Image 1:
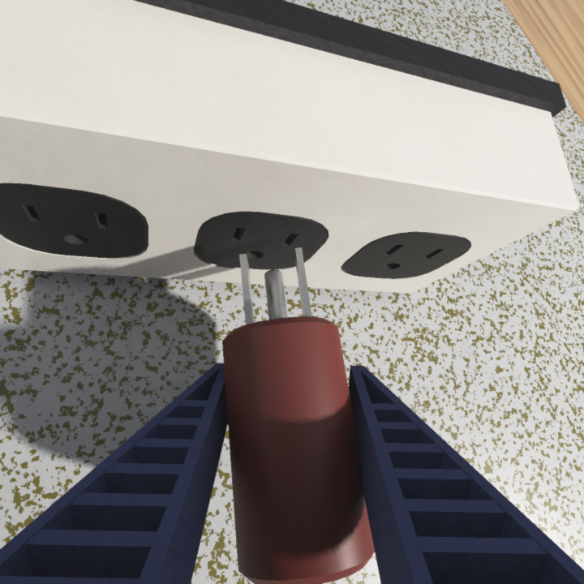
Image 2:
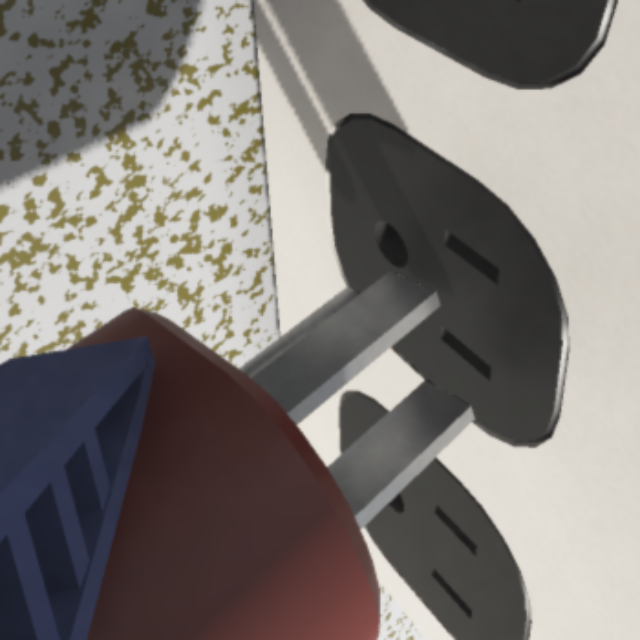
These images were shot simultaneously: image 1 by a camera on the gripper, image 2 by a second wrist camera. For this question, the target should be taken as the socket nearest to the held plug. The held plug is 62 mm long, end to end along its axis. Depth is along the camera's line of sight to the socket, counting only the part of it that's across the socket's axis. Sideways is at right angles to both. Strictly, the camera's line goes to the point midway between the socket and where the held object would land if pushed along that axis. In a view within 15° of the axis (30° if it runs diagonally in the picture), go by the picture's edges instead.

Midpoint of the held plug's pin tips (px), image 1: (272,263)
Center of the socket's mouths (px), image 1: (259,245)
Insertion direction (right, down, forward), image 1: [-0.05, -0.95, 0.31]
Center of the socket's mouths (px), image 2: (430,276)
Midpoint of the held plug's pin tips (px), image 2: (398,324)
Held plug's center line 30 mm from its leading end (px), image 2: (130,544)
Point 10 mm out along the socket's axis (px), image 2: (353,327)
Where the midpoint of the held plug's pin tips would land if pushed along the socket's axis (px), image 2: (433,300)
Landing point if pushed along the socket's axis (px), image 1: (271,246)

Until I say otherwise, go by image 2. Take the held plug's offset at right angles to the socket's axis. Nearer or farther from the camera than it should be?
farther

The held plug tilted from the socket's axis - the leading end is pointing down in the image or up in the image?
Up

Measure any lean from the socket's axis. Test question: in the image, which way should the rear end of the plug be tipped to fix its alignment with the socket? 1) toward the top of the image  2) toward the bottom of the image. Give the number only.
1

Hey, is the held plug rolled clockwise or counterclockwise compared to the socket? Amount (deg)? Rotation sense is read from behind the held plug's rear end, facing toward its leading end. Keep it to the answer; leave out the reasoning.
Counterclockwise, 18 degrees

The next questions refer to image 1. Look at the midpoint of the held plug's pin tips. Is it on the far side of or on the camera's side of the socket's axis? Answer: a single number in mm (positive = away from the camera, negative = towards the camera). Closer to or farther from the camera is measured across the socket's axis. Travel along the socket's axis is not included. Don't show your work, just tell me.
+0.3
